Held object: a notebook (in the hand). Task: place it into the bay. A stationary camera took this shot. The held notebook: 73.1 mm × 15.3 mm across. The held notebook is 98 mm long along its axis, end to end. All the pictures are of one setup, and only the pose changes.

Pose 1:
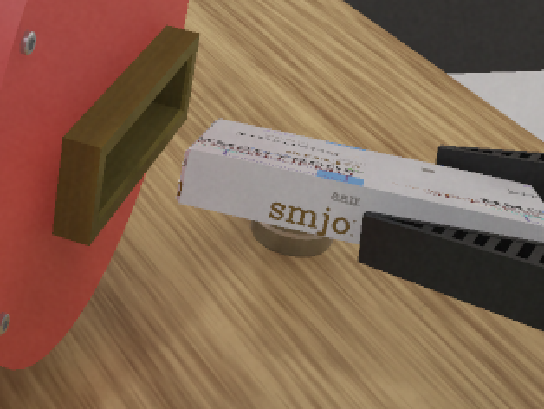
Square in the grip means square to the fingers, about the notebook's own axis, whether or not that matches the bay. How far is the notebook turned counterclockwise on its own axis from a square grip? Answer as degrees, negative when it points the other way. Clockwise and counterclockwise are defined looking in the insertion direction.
-8
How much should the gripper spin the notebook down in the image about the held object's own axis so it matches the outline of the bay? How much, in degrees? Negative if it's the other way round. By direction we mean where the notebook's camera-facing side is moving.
20
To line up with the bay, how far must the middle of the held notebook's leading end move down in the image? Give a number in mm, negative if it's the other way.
-3.0
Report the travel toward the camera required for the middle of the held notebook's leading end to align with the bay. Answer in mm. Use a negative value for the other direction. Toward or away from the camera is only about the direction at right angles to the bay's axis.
-6.8
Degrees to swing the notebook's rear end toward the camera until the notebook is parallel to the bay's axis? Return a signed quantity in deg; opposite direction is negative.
6

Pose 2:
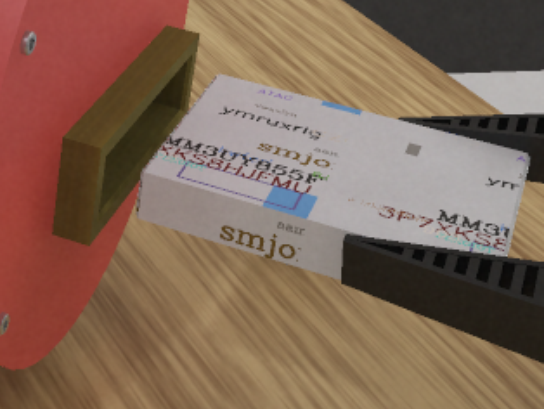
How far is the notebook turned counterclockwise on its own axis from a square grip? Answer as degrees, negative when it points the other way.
0
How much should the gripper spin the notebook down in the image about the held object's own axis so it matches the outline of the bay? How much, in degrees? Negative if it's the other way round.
0
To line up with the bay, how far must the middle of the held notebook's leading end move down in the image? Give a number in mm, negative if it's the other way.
0.0
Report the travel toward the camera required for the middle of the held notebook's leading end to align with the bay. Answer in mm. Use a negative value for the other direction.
0.0
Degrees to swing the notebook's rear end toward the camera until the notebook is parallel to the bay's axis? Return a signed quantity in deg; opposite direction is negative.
0

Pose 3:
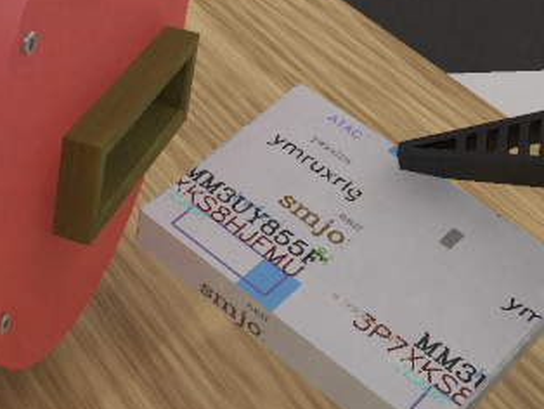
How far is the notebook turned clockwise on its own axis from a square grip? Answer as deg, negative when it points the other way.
20
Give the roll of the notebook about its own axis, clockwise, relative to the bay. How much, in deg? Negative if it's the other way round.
-18
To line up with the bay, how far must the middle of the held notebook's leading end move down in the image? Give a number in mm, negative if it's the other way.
-2.1
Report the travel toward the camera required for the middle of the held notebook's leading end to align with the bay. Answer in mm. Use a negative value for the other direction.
-4.7
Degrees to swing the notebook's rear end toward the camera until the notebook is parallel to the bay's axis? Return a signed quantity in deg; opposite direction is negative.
-11
